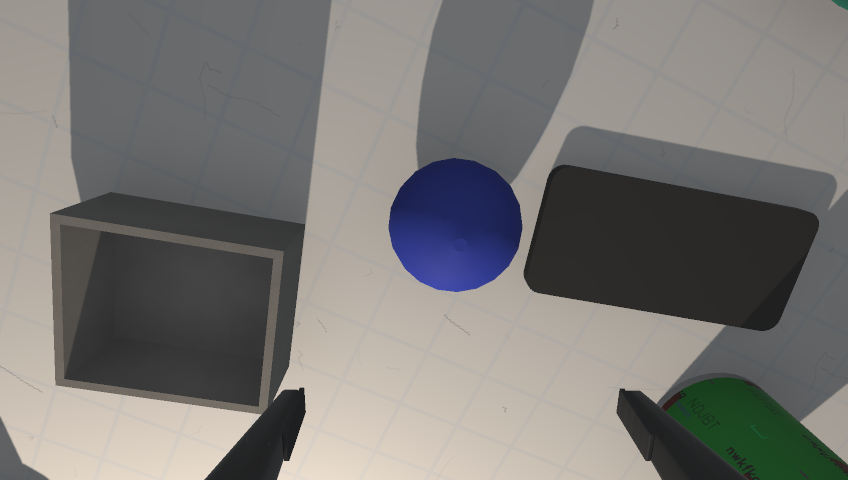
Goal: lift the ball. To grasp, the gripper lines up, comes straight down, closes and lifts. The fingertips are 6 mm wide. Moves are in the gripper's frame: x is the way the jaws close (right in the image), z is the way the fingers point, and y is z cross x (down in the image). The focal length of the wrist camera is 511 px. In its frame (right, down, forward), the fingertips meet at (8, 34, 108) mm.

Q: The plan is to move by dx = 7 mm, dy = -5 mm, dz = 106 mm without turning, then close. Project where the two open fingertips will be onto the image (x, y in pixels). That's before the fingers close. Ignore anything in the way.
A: (377, 236) and (539, 237)

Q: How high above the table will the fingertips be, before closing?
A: 51 mm

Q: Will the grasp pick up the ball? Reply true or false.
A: false

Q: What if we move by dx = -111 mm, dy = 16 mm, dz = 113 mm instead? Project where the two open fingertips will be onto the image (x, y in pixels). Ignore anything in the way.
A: (102, 275) and (257, 276)

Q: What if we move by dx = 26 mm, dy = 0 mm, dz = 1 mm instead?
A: (429, 397) and (737, 398)

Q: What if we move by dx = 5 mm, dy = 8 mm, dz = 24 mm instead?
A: (345, 372) and (598, 372)

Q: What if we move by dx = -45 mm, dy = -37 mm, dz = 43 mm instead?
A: (164, 185) and (410, 187)

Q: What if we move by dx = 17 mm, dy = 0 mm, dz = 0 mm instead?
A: (384, 399) and (695, 400)
